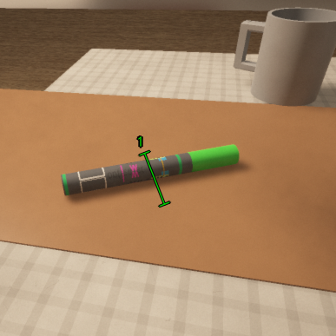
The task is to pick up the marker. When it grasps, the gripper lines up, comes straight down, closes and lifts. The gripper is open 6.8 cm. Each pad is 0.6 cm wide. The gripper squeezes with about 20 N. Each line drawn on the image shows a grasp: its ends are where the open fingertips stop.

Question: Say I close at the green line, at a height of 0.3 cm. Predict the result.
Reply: It's held firmly, and lifts cleanly.
